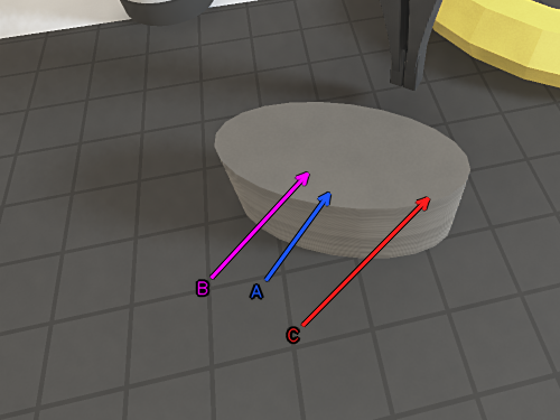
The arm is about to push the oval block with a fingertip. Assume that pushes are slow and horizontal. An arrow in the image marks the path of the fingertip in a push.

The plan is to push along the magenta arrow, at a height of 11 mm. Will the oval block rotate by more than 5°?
Yes
